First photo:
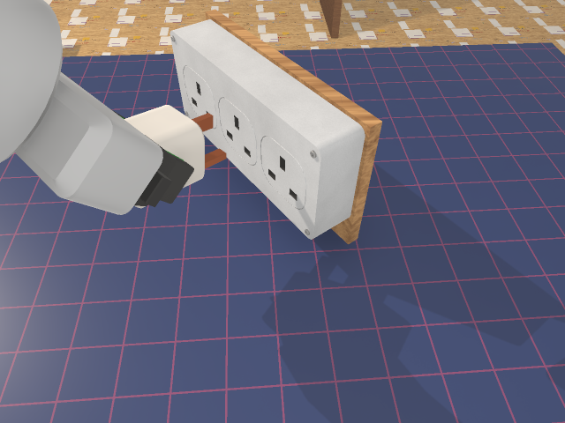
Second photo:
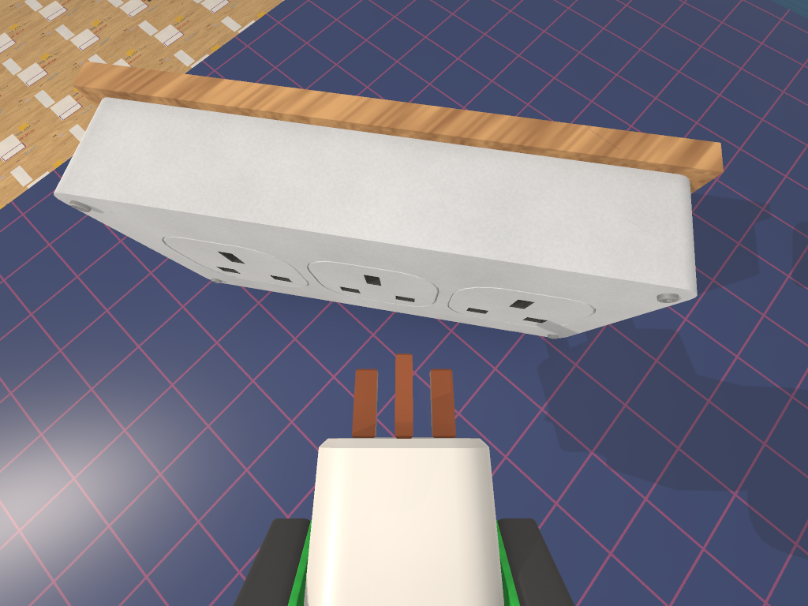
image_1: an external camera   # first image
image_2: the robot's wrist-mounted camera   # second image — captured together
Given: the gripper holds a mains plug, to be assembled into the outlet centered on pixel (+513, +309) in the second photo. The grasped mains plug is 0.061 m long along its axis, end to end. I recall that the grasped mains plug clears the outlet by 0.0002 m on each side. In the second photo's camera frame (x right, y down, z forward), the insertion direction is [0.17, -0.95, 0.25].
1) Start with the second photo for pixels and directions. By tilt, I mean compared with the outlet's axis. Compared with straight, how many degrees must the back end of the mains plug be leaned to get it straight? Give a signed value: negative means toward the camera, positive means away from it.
+7°
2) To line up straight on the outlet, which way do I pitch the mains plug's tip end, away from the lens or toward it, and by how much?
Toward the lens, 7°
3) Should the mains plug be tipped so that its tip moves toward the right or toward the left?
Its tip should move toward the right.
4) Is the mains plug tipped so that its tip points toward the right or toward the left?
Its tip points toward the left.
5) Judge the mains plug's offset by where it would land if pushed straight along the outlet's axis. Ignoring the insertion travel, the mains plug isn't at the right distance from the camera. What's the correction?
Move it farther from the camera.
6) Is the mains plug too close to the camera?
Yes.
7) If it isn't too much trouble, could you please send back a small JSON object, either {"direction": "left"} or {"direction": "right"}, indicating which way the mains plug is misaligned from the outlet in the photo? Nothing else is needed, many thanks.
{"direction": "left"}
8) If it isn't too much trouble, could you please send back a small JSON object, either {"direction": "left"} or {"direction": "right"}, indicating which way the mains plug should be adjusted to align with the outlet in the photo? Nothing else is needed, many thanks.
{"direction": "right"}
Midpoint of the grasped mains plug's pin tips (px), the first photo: (211, 131)
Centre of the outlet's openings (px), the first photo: (282, 173)
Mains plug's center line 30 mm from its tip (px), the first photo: (168, 148)
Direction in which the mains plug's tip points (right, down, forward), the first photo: [0.68, -0.43, 0.60]
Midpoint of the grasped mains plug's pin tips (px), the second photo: (403, 363)
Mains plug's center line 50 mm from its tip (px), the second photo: (403, 600)
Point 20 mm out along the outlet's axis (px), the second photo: (509, 366)
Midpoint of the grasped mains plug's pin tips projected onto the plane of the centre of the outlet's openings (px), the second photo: (419, 273)
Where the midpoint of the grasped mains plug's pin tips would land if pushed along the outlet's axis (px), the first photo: (248, 115)
